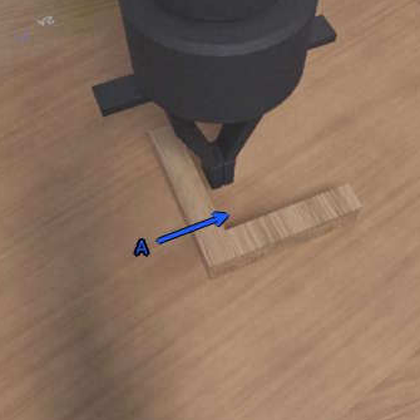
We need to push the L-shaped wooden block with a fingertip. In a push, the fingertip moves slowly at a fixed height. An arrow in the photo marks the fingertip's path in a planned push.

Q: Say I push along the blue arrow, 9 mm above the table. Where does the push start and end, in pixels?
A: From [158, 240] to [225, 215]

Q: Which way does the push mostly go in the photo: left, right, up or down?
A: right

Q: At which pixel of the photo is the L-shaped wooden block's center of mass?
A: [235, 210]

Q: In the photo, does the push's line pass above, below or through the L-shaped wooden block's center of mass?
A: Through it

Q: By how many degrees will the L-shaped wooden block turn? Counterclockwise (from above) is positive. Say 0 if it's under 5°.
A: 0
